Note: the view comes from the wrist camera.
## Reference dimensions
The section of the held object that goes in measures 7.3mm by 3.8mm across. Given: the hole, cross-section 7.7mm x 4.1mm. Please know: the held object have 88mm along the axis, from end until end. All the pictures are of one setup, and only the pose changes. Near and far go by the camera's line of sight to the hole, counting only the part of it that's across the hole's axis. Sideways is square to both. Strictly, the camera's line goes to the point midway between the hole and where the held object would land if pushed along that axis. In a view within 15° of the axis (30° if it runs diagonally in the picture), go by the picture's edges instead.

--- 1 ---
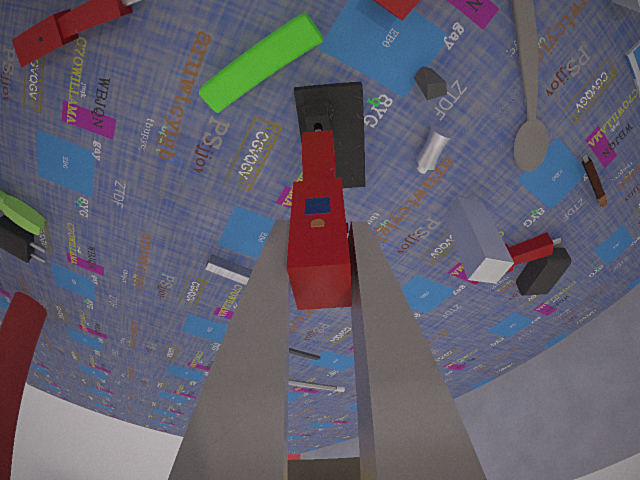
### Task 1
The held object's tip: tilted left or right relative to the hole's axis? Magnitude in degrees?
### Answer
0°
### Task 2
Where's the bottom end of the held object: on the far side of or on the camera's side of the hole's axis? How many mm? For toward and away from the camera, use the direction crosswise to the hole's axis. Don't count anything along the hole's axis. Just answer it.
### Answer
0.0 mm
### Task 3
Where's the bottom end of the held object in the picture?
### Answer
(318, 135)
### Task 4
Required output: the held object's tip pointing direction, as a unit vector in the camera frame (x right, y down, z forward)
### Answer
[-0.01, -0.71, 0.71]
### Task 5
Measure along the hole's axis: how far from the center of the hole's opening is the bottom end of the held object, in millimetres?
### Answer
6.4 mm

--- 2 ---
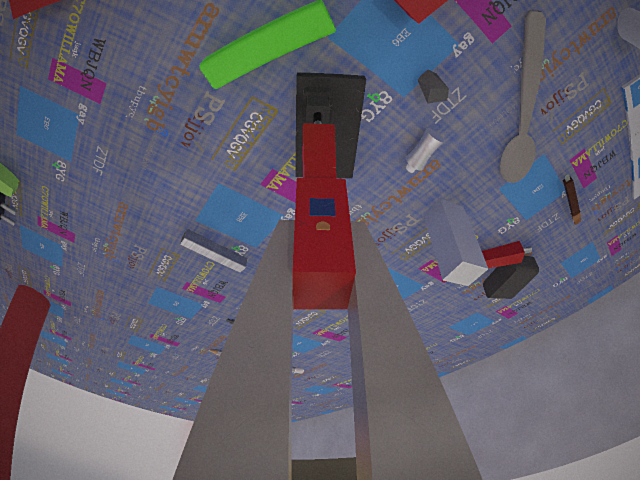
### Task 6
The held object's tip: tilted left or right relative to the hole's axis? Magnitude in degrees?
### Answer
0°
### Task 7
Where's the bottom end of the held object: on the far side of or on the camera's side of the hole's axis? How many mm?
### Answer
0.0 mm
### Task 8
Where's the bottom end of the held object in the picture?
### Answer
(317, 127)
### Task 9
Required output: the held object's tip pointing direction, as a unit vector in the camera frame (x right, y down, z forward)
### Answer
[-0.02, -0.75, 0.66]
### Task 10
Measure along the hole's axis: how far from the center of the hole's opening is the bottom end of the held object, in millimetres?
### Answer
7.7 mm

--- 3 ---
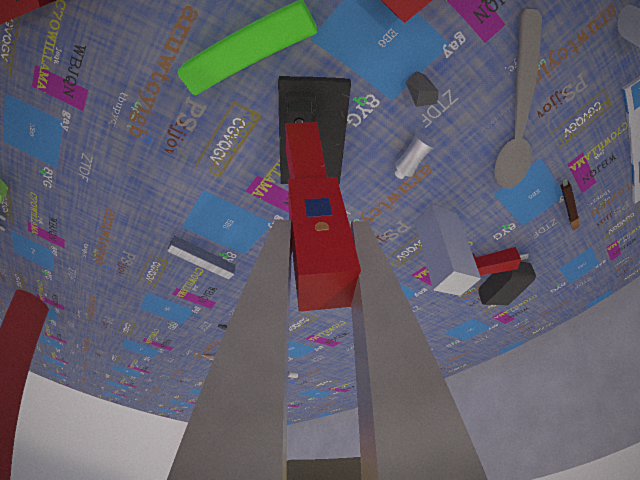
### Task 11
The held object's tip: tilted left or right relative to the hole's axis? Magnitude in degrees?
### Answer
7° left
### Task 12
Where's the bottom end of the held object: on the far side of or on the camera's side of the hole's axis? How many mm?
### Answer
0.1 mm to the camera's side
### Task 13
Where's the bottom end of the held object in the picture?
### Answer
(298, 125)
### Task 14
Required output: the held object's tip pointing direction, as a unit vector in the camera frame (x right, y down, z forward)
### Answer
[-0.13, -0.76, 0.64]
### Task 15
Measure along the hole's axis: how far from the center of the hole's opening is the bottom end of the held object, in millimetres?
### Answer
0.4 mm

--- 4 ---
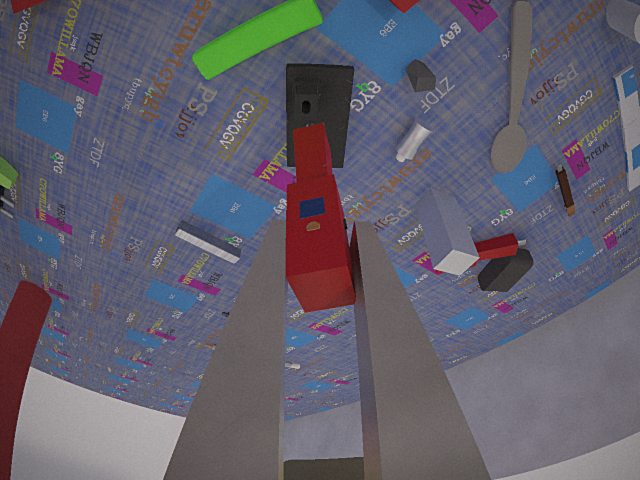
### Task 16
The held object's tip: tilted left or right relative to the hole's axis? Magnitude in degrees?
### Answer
2° left
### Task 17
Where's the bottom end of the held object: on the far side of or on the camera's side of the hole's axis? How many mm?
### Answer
4.1 mm to the far side
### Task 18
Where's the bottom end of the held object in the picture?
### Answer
(311, 129)
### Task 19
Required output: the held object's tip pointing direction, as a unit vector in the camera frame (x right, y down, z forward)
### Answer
[-0.06, -0.74, 0.67]
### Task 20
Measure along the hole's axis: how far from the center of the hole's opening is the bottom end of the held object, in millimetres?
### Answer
14.6 mm

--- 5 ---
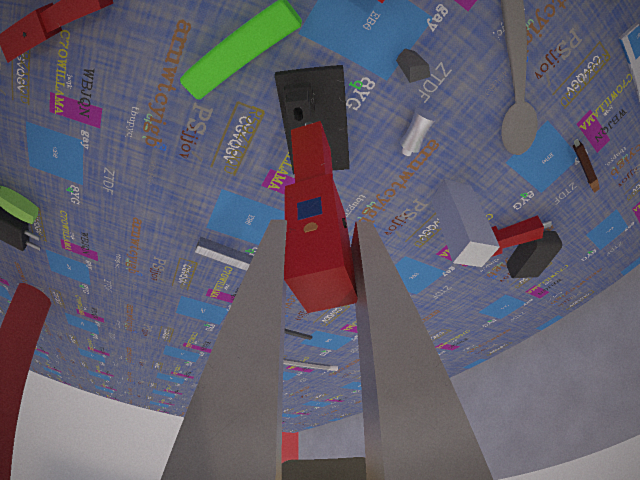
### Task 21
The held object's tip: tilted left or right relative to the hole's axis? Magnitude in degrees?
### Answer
3° left
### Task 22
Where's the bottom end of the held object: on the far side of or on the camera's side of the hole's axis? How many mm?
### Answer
1.4 mm to the far side
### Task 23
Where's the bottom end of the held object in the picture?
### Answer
(310, 127)
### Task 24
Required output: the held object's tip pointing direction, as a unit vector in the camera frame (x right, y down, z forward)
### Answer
[-0.06, -0.75, 0.66]
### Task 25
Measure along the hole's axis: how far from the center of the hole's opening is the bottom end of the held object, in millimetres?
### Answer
10.6 mm

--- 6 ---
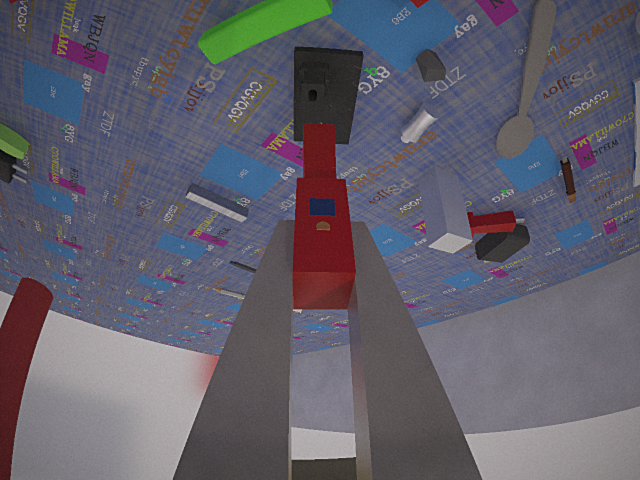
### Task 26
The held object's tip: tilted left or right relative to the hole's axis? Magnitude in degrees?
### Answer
2° left
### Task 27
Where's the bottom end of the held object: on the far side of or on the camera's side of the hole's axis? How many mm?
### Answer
3.3 mm to the far side
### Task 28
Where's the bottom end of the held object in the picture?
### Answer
(317, 127)
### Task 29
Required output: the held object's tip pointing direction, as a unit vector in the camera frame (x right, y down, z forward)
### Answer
[-0.02, -0.75, 0.66]
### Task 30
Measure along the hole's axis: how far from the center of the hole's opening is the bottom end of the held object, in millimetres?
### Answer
19.9 mm

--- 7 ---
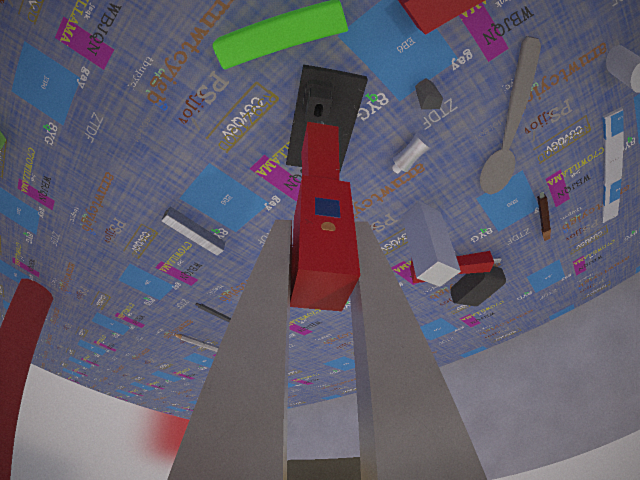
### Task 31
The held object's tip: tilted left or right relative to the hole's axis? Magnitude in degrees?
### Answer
0°
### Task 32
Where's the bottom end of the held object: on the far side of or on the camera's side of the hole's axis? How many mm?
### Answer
0.1 mm to the camera's side
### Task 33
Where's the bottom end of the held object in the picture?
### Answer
(319, 127)
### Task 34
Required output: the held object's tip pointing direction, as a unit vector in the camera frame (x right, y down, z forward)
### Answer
[-0.01, -0.75, 0.66]
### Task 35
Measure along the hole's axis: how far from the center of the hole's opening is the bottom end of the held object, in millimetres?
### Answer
17.3 mm

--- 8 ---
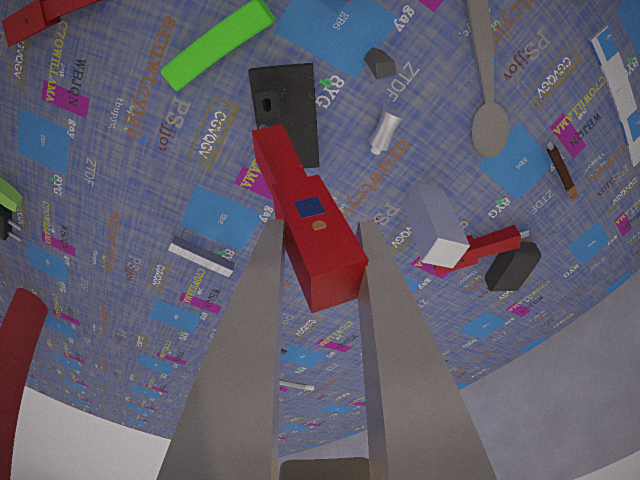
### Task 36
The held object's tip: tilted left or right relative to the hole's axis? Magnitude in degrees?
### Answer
21° left
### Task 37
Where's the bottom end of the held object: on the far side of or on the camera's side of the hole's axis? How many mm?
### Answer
3.3 mm to the far side
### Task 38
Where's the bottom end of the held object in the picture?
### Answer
(262, 130)
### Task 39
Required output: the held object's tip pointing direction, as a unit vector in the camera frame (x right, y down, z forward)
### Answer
[-0.35, -0.71, 0.60]
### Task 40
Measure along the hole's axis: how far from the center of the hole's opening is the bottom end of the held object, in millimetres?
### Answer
23.7 mm
